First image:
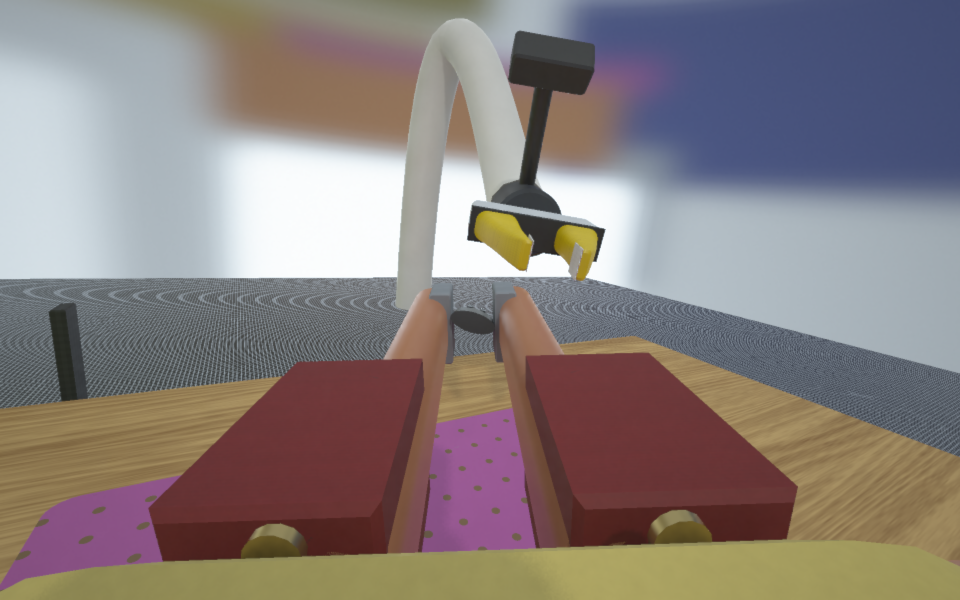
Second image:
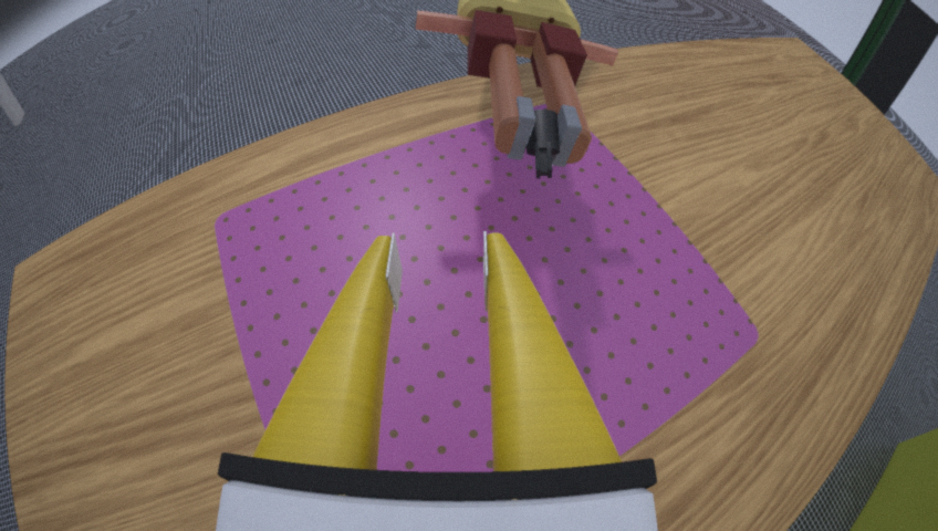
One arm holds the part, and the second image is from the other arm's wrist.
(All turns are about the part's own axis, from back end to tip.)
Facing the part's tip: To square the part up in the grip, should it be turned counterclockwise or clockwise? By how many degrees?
Clockwise, 18 degrees

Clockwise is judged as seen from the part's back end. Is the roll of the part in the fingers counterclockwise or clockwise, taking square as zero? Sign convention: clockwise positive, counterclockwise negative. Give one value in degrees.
18

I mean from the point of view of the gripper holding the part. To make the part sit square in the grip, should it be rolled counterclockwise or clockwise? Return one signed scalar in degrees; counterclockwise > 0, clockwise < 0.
18
